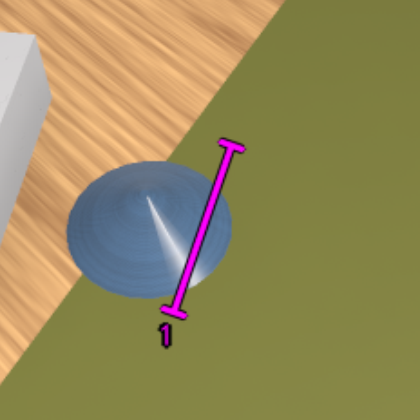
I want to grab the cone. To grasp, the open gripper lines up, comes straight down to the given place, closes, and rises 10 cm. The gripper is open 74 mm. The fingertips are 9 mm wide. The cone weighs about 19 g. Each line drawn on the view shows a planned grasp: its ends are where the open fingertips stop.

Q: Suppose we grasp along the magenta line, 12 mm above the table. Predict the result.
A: The fingers miss it, and close on air.
